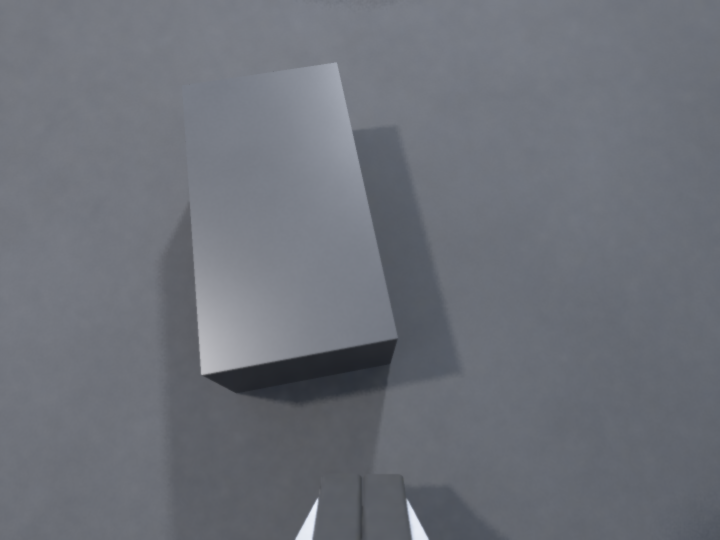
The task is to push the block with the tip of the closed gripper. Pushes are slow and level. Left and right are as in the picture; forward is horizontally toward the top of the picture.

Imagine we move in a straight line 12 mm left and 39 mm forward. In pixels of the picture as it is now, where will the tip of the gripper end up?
(317, 332)

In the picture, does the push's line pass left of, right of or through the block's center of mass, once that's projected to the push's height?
Through it

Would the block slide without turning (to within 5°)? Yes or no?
Yes
